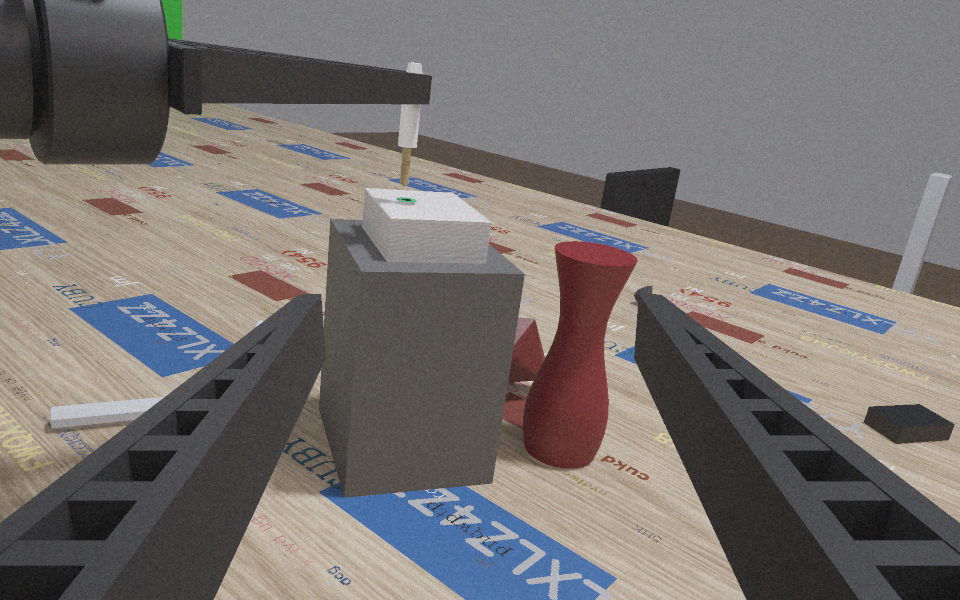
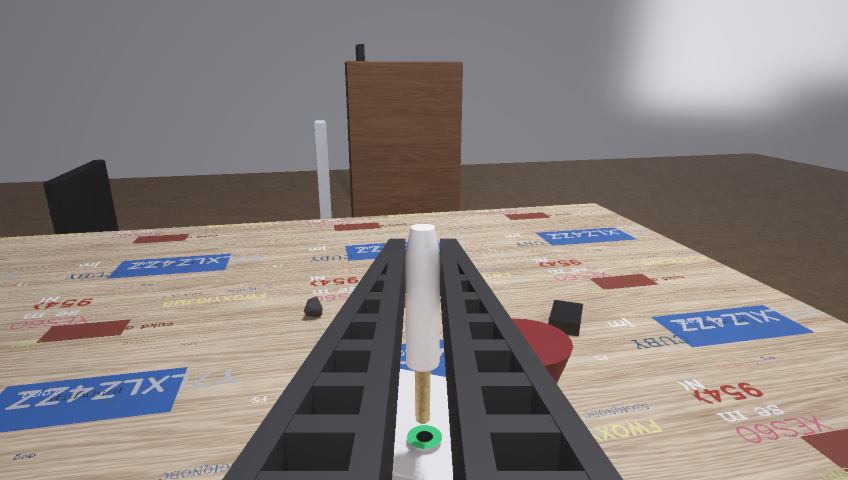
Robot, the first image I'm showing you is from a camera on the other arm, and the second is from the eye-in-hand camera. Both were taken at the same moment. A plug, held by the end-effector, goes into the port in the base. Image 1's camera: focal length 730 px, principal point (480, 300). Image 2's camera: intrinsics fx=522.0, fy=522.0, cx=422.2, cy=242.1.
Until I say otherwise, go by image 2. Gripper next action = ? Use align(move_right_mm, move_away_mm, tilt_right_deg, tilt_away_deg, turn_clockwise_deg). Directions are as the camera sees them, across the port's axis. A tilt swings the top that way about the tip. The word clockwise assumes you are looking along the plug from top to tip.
align(0.5, 2.0, 0, 0, 0)

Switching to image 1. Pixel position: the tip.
(403, 185)

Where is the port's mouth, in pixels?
(406, 199)

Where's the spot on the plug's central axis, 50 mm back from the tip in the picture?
(414, 73)

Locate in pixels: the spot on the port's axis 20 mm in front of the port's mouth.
(410, 157)

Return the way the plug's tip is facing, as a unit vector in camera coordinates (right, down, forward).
[-0.13, 0.93, 0.33]

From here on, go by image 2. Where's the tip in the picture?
(422, 420)

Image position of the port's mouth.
(424, 436)

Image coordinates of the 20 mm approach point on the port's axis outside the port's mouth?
(424, 374)

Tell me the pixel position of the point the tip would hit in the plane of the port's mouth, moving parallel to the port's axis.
(422, 441)

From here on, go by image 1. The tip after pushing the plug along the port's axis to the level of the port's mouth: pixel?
(402, 199)

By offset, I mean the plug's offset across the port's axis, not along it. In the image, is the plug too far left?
Yes

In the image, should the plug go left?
No
